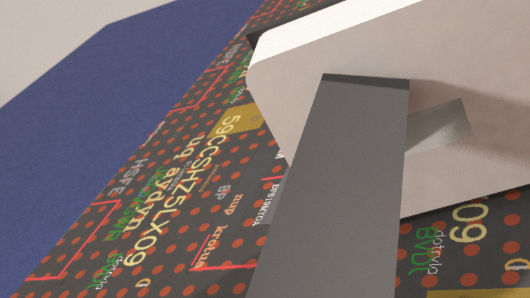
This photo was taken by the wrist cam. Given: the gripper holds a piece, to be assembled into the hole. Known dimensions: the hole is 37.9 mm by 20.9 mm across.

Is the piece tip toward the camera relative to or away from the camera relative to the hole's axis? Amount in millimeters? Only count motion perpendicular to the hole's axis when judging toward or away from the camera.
Toward, 22 mm
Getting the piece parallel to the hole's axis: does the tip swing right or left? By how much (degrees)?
Left, 7°
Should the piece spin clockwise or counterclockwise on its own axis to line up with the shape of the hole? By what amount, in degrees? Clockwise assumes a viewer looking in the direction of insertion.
Counterclockwise, 22°
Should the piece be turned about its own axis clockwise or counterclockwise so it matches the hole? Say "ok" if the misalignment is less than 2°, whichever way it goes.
Counterclockwise
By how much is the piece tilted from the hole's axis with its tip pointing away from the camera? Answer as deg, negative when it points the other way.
-1
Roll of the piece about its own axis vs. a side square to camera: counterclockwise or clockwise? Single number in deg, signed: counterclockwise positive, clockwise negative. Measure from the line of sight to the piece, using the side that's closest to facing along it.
+7
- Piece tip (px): (364, 96)
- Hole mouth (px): (425, 130)
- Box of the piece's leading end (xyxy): [323, 73, 409, 119]
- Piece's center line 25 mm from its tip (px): (358, 128)
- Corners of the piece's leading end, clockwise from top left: (323, 73), (409, 79), (405, 119), (323, 112)
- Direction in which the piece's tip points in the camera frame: [0.17, -0.59, 0.79]
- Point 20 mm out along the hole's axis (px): (431, 155)
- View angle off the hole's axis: 32°
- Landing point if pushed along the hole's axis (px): (364, 93)
